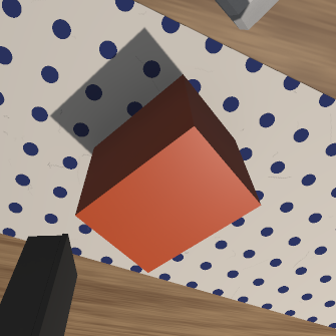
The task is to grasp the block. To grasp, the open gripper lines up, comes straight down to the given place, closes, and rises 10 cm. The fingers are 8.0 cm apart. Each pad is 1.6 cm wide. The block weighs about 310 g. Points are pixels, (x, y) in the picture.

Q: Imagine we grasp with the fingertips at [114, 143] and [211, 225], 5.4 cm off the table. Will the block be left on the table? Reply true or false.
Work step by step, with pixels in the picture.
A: Way in: clear.
The fingers overlap it by 2.1 cm from their tips.
Width at the pads: 5.9 cm
Once gripped, the pads press on it about 5° from head-on.
Weight: about 310 g
Center of mass: [165, 172], 0.1 cm horizontally from the middle of where it's gripped
The pads can hold that.
Answer: false
